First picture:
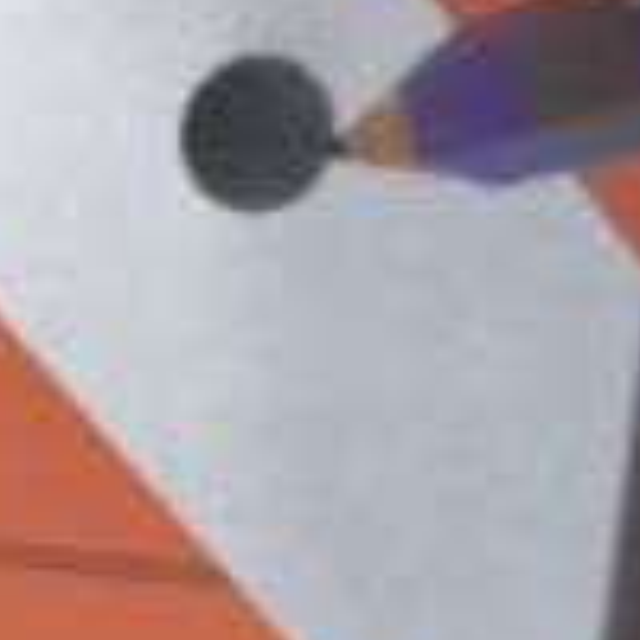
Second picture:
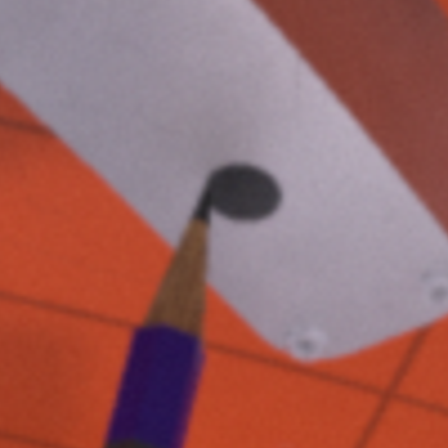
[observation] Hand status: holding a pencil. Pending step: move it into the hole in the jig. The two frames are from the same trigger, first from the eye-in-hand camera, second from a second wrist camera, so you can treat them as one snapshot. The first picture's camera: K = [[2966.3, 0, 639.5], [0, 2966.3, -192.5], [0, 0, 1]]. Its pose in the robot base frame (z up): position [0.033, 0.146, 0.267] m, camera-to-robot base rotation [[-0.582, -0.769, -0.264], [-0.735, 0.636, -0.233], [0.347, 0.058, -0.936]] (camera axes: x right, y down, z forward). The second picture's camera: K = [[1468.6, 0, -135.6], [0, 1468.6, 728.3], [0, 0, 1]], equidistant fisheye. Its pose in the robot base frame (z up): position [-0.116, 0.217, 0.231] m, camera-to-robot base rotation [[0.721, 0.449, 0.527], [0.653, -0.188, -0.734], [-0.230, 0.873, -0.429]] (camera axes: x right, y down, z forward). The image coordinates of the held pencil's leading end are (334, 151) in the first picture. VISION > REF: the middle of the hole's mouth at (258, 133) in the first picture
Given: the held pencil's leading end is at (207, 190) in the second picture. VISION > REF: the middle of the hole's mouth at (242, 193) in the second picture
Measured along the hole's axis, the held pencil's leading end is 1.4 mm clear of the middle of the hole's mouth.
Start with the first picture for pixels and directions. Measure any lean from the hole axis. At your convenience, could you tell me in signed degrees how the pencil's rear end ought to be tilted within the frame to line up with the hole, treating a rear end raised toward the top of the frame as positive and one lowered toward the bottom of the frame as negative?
-15°

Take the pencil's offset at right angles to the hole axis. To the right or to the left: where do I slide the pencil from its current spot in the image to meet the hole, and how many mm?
To the left, 4.6 mm

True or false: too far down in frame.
True

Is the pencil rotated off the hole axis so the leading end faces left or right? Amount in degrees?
Left, 6°

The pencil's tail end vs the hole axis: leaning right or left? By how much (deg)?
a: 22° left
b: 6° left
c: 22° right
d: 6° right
d
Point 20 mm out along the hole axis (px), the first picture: (338, 190)
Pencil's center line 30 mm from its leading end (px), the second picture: (157, 392)
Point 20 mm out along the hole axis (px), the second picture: (231, 300)
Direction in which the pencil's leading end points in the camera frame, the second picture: [0.29, -0.95, 0.15]
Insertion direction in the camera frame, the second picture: [0.23, -0.87, 0.43]
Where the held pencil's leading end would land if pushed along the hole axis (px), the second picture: (207, 183)
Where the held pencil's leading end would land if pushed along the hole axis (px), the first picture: (328, 147)

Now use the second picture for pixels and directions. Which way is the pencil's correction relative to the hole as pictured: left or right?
Right

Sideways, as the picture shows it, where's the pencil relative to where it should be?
Too far left
